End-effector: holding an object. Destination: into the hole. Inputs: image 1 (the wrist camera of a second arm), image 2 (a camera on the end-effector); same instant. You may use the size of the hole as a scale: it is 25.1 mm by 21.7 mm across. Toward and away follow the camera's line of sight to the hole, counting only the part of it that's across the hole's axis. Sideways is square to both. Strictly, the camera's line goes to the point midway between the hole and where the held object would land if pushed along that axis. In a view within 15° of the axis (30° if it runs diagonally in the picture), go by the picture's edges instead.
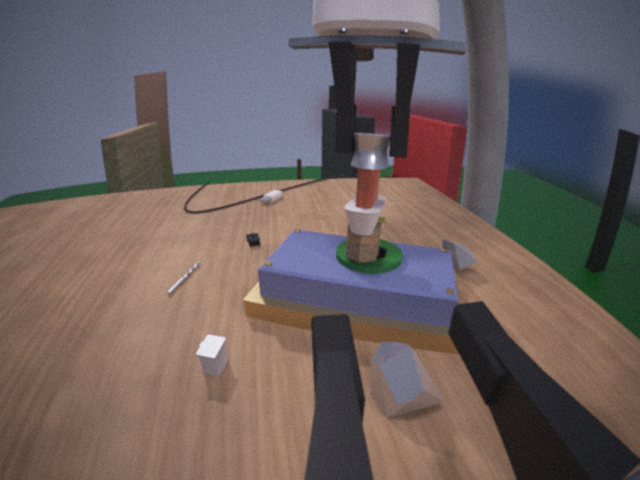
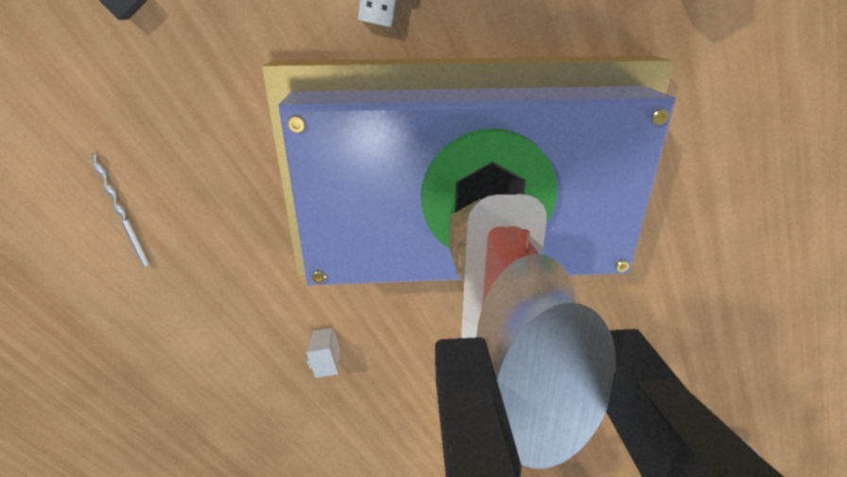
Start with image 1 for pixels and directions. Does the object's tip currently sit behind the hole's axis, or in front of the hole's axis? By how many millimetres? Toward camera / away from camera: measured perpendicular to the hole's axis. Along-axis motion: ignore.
10.3 mm in front
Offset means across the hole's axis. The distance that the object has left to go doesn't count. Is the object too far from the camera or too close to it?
Too close to the camera, by 10.3 mm.
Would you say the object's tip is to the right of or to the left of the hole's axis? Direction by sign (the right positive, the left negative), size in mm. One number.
-5.0
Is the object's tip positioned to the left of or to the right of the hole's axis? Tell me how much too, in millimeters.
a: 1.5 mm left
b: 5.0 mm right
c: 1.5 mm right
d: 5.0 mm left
d
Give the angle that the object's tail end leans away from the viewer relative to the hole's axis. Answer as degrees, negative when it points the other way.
4.8
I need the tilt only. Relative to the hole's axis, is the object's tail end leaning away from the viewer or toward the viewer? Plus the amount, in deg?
4.8° away
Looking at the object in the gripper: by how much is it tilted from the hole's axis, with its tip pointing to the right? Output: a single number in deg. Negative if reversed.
-1.3
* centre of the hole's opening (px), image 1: (369, 251)
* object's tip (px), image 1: (361, 255)
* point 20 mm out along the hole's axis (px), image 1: (371, 224)
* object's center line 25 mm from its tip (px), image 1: (365, 220)
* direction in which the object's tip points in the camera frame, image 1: [-0.05, 0.94, 0.35]
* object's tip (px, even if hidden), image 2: (477, 229)
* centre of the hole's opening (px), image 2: (489, 199)
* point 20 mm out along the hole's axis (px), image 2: (502, 226)
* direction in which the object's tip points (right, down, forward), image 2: [-0.07, -0.41, 0.91]
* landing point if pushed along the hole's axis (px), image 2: (477, 228)
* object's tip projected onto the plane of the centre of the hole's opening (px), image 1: (361, 257)
